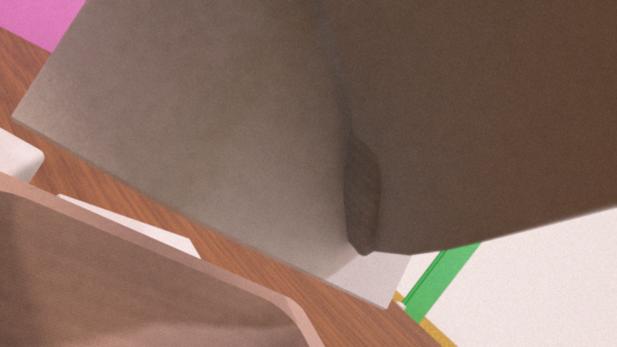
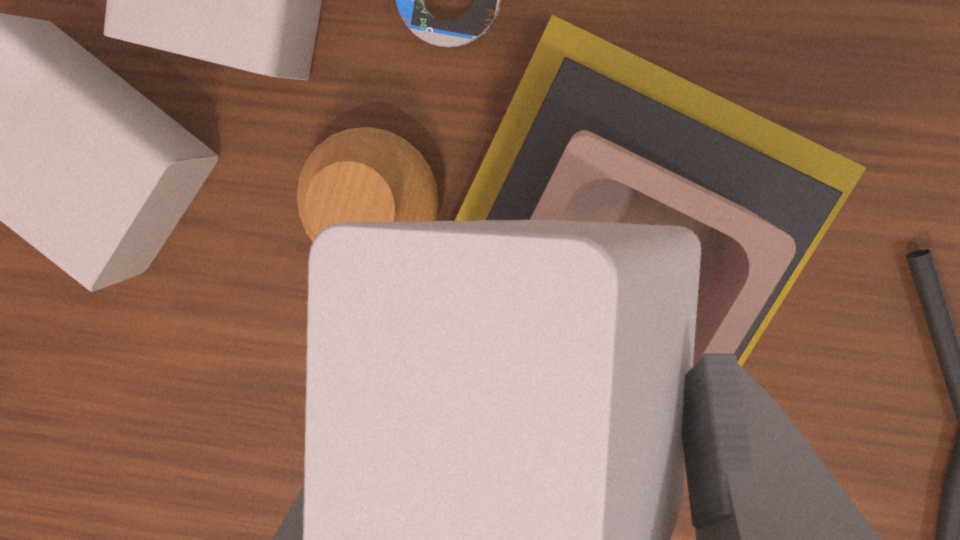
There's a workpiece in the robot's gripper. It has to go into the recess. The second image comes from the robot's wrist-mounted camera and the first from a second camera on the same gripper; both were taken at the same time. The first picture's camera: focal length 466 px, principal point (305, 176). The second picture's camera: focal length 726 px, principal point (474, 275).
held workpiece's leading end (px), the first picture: (234, 233)
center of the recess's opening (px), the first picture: (174, 324)
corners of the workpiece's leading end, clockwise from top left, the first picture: (1, 114), (254, 240), (389, 312), (177, 216)
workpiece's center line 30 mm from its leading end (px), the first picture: (329, 59)
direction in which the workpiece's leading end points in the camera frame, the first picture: [-0.46, 0.88, -0.15]
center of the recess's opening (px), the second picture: (603, 338)
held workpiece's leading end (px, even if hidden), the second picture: (603, 366)
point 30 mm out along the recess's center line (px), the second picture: (607, 389)
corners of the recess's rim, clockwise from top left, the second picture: (587, 165), (764, 253), (617, 495), (459, 414)
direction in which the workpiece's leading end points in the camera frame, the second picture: [0.39, -0.07, 0.92]
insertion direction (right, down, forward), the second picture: [0.15, -0.22, 0.96]
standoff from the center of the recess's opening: 17 mm
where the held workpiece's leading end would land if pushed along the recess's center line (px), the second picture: (601, 340)
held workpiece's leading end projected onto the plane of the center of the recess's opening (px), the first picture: (171, 323)
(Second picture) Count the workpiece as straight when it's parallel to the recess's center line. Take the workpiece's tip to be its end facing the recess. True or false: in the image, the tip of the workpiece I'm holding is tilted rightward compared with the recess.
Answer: True
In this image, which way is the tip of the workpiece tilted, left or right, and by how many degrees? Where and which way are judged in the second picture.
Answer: Right, 14 degrees
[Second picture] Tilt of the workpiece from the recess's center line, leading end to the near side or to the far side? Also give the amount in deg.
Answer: far side, 9 degrees
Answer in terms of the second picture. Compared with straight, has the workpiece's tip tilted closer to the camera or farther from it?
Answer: Farther from the camera.
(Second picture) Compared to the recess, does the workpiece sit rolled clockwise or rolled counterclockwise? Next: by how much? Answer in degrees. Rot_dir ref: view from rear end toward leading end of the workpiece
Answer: counterclockwise, 25 degrees
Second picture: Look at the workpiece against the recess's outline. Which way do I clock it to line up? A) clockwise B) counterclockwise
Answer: A
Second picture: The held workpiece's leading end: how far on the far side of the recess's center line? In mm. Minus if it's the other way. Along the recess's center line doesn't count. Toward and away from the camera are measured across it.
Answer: 0
